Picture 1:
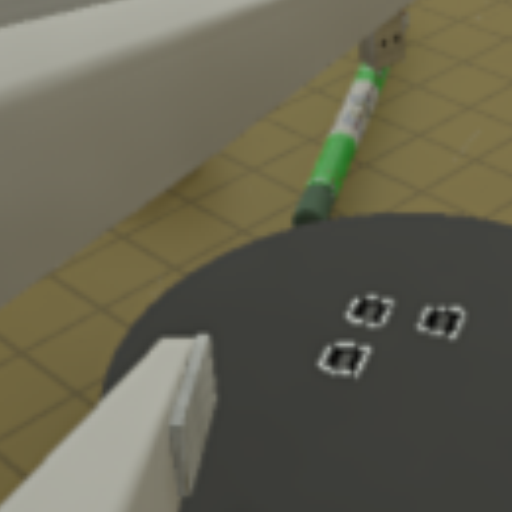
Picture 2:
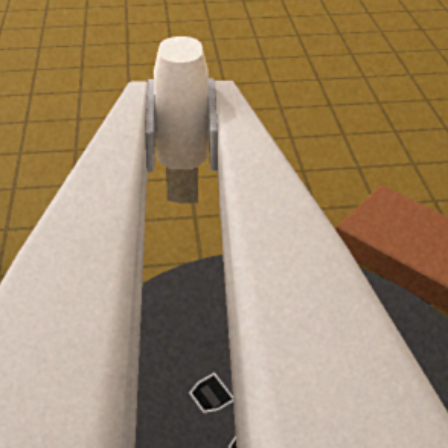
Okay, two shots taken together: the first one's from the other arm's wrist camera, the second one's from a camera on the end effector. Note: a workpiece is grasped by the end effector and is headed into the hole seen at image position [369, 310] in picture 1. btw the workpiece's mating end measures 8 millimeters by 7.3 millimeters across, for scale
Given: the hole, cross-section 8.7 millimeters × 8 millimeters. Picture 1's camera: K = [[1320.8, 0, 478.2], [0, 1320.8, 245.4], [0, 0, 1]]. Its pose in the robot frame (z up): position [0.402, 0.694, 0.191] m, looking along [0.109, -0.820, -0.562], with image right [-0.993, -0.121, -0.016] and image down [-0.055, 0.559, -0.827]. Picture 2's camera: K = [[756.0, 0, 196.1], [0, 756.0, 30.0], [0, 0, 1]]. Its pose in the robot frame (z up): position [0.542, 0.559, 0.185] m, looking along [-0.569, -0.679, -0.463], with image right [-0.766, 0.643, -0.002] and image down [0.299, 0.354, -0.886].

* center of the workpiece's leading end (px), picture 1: (380, 60)
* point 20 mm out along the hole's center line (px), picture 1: (363, 236)
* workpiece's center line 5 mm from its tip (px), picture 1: (378, 38)
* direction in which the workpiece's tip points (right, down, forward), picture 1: [0.02, 0.83, 0.56]
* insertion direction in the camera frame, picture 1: [0.02, 0.83, 0.56]
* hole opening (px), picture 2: (210, 394)
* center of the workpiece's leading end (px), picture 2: (182, 192)
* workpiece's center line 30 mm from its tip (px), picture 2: (181, 85)
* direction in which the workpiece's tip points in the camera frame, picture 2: [0.00, 0.89, 0.46]
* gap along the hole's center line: 54.9 mm
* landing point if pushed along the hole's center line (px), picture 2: (184, 352)
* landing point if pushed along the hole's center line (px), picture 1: (393, 274)
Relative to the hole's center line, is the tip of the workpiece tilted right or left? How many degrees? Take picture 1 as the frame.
0.0°
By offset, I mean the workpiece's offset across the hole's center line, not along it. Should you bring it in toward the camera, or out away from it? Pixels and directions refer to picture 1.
In toward the camera
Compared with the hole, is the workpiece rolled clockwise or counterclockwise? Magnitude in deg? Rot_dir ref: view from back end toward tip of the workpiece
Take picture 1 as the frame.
clockwise, 31.4°
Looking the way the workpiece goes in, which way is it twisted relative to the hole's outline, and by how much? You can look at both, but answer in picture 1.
Clockwise, 31.4°
